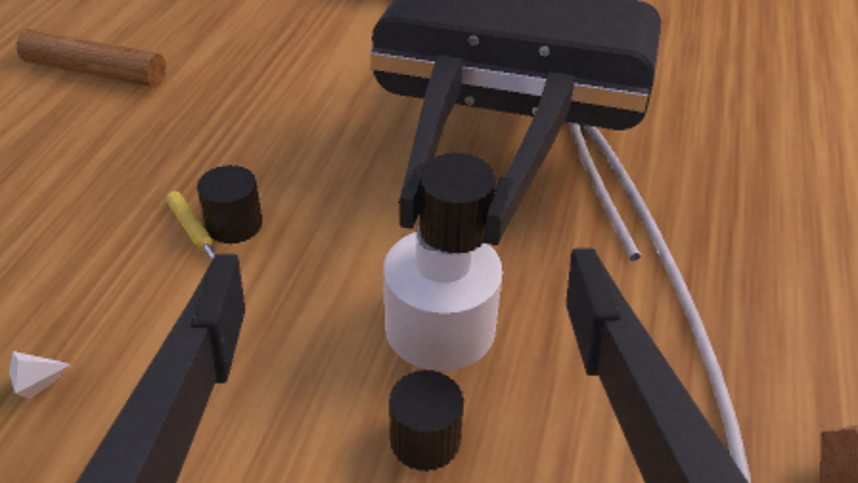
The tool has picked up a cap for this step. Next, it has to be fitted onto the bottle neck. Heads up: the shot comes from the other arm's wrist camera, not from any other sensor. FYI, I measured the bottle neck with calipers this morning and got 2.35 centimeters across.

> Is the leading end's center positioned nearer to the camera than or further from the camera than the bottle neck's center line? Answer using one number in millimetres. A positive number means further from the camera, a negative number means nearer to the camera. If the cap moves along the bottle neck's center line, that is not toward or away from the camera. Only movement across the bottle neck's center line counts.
-1
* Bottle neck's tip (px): [444, 233]
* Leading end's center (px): [454, 227]
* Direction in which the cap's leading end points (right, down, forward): [-0.01, 0.68, 0.73]
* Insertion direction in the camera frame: [-0.01, 0.71, 0.70]
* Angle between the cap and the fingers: 94°
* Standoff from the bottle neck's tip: 4 mm
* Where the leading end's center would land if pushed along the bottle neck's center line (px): [454, 235]
